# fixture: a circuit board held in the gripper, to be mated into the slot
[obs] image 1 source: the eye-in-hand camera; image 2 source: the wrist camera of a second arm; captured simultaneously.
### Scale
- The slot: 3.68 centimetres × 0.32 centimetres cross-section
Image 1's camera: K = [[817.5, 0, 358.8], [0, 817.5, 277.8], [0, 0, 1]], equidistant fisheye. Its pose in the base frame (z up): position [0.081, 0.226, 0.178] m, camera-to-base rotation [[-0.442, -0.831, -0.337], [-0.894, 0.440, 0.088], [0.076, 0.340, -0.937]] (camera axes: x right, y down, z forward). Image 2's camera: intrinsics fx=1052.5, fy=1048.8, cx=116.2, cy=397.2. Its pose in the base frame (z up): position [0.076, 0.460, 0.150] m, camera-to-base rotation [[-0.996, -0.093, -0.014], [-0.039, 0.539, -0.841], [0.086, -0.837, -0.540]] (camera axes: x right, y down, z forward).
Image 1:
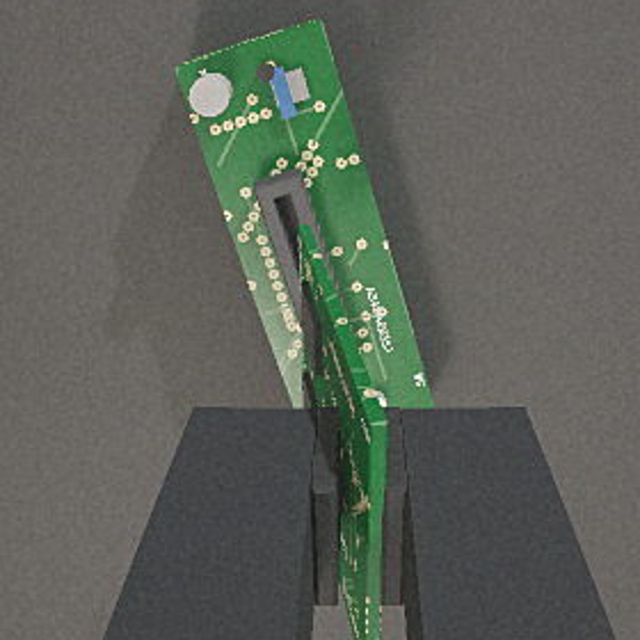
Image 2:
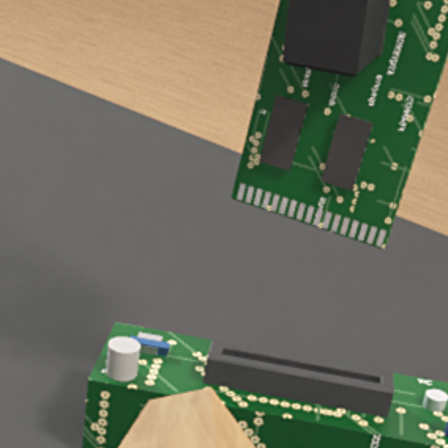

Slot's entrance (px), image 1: (310, 284)
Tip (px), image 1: (305, 333)
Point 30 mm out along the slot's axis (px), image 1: (314, 349)
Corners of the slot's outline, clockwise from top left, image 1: (273, 199), (289, 194), (345, 363), (329, 368)
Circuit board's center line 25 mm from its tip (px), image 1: (330, 421)
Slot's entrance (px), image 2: (300, 364)
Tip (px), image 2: (306, 222)
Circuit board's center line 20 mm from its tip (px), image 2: (332, 131)
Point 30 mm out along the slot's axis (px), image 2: (325, 246)
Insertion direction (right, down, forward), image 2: [-0.09, 0.84, 0.54]
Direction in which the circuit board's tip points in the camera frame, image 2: [-0.18, 0.86, 0.47]
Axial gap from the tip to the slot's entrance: 34.6 mm
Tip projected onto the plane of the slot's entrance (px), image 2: (278, 360)
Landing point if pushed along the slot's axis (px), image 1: (303, 260)
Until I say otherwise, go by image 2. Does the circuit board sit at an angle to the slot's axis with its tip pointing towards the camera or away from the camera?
Towards
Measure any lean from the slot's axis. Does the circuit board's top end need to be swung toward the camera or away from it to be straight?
The top end needs to be swung toward the camera.
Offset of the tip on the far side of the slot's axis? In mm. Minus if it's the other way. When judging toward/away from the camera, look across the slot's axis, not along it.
0.0
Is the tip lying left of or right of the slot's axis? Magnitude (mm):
5.1 mm left
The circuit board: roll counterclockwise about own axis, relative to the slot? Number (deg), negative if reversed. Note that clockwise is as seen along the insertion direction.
-16
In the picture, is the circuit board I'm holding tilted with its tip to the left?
Yes
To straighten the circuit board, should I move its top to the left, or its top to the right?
Top to the left
